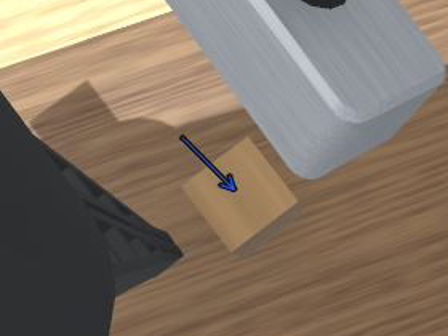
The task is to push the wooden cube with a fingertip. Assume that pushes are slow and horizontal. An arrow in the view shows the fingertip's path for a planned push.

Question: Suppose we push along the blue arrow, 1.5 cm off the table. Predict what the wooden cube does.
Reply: It slides along with almost no turn.
